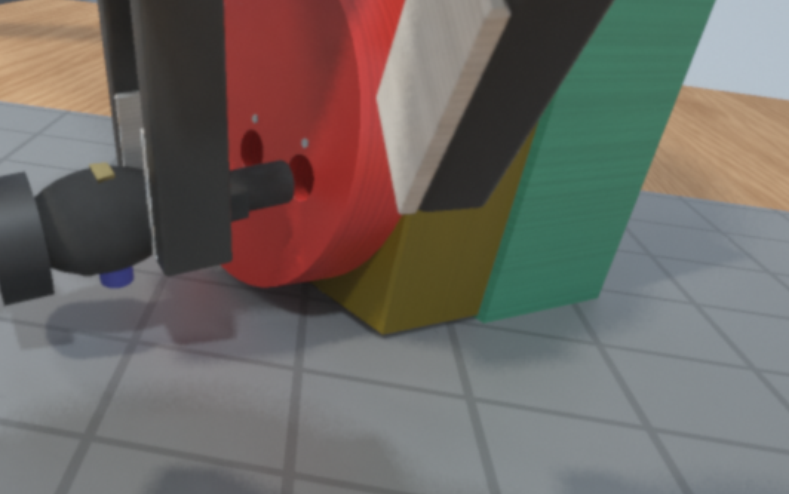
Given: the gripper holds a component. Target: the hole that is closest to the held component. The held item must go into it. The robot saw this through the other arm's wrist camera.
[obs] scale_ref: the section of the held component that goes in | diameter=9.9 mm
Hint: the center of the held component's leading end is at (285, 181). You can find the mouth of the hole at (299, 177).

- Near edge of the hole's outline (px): (313, 176)
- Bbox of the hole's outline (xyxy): [286, 154, 313, 200]
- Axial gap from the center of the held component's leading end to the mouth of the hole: 6 mm
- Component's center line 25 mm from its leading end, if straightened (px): (189, 189)
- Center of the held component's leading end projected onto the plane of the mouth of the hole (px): (305, 179)

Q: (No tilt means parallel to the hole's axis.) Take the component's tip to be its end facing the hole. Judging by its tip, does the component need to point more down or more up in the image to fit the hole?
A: down

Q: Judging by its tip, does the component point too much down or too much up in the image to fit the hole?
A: up

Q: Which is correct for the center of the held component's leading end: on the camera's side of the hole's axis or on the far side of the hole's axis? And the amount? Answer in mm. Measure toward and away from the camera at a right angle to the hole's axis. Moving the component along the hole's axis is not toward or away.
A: 2 mm to the camera's side

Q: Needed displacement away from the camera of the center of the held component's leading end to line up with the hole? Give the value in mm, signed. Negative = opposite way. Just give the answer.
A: +2

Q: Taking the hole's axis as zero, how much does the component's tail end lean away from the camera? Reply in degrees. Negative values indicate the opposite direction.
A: +14

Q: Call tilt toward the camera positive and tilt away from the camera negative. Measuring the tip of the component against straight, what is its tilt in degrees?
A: +14°
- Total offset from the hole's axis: 2 mm
